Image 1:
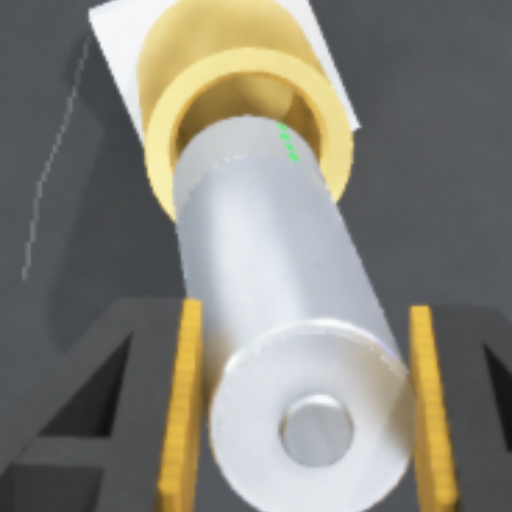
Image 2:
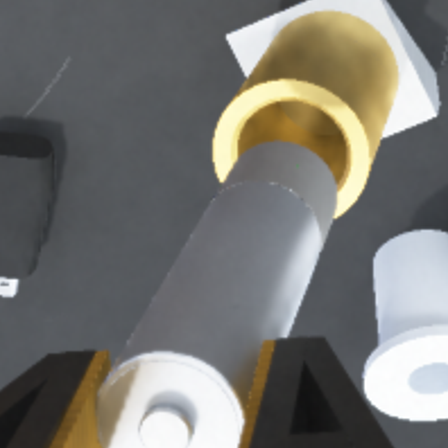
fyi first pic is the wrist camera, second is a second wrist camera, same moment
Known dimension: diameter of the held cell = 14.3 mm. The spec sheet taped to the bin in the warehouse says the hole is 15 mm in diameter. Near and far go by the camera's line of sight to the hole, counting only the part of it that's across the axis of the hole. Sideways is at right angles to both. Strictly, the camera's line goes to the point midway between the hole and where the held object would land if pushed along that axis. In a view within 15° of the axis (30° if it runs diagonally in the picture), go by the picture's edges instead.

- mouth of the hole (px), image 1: [249, 149]
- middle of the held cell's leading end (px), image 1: [246, 188]
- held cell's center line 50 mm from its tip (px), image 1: [314, 425]
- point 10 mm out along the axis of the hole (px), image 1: [258, 180]
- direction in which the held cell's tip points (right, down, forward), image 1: [-0.03, -0.10, 0.99]
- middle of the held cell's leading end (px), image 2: [282, 193]
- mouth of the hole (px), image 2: [291, 154]
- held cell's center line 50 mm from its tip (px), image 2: [168, 425]
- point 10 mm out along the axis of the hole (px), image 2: [275, 186]
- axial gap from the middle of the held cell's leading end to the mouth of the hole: 12 mm
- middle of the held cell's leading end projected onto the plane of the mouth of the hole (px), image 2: [301, 154]
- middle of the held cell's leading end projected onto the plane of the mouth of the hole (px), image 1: [235, 150]
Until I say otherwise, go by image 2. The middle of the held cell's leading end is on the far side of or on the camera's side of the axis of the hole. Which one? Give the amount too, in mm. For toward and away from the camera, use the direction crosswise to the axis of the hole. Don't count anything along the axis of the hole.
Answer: camera's side, 1 mm
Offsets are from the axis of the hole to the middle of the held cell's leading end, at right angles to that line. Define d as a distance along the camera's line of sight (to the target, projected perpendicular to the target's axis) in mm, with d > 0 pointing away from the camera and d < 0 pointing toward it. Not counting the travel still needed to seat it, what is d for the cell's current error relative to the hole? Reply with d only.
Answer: -1
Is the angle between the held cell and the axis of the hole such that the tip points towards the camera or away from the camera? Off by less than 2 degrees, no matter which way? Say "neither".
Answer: neither
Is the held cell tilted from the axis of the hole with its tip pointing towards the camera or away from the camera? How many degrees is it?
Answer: 0 degrees
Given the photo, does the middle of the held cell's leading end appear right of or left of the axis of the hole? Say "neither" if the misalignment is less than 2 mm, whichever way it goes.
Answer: neither
